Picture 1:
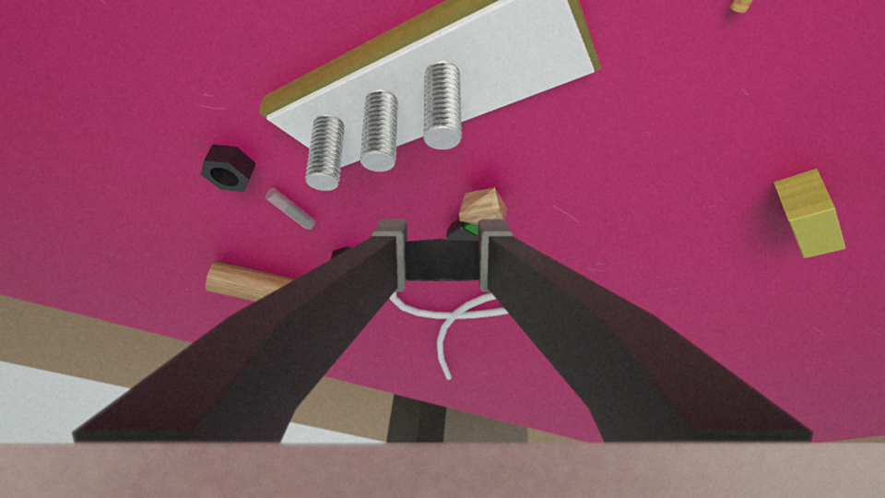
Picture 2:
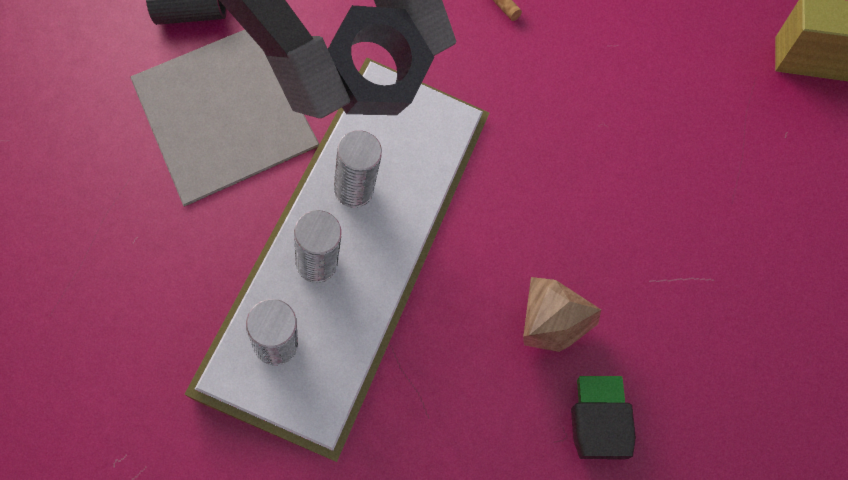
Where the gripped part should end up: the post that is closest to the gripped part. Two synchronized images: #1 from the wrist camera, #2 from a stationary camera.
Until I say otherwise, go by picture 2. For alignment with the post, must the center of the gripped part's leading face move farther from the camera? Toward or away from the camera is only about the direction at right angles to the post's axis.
No
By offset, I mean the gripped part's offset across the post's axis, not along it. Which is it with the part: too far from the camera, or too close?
Too far from the camera, 1.0 mm.
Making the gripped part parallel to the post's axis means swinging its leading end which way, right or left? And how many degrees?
Right, 12°
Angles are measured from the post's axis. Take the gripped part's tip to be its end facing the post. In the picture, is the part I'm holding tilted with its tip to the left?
Yes
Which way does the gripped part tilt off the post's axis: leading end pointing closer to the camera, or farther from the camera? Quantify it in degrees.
Farther, 13°
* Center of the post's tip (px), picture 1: (442, 139)
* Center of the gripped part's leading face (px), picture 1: (442, 243)
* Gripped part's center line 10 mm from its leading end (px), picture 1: (442, 270)
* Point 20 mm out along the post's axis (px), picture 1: (442, 181)
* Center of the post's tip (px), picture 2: (359, 149)
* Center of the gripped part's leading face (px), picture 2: (368, 70)
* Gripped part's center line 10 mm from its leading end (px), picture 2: (378, 58)
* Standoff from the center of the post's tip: 47.1 mm
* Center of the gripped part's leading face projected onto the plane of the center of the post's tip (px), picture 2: (357, 146)
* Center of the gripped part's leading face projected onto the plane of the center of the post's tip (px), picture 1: (442, 137)
